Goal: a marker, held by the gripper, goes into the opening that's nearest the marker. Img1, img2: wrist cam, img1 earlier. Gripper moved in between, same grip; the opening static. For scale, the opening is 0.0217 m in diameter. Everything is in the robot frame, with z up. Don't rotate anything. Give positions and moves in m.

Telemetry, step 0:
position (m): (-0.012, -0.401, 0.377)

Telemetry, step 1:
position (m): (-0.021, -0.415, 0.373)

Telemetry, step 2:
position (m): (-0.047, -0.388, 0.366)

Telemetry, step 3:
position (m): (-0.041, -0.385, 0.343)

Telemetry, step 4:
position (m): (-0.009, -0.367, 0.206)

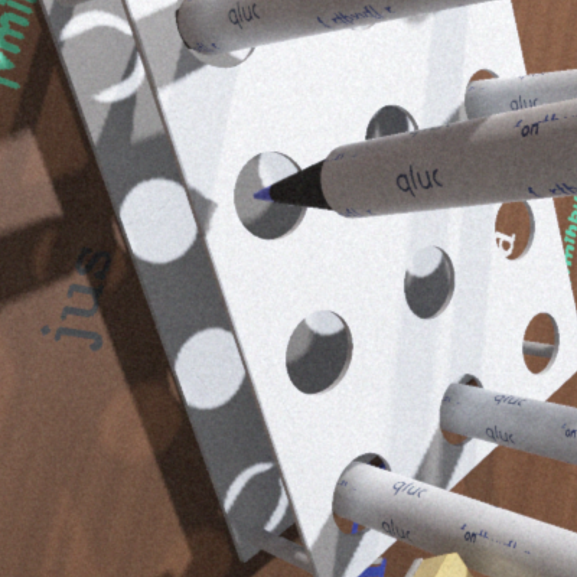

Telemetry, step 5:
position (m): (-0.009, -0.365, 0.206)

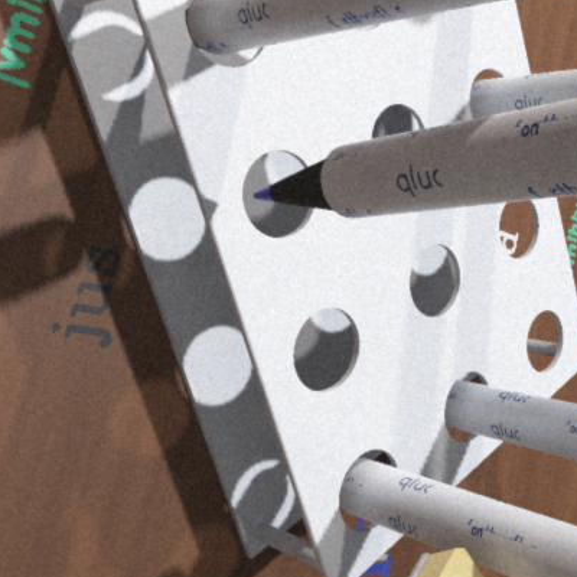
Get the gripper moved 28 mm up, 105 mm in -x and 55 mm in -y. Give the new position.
(-0.114, -0.420, 0.234)
